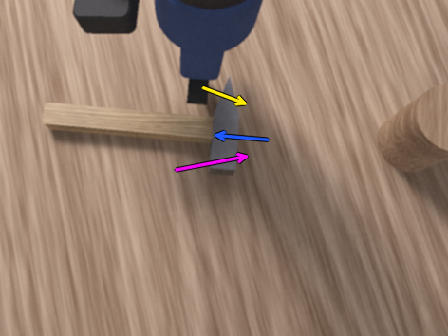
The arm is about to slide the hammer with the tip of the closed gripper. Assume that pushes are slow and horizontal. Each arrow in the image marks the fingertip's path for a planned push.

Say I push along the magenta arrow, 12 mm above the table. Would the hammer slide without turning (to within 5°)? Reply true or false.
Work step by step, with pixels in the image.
The push goes from [176, 169] to [245, 156].
In the image, it goes mostly right.
The center of mass is at [214, 132].
The push's line passes below the center of mass.
Pushing right, below the center of mass, turns it counterclockwise.
Answer: false
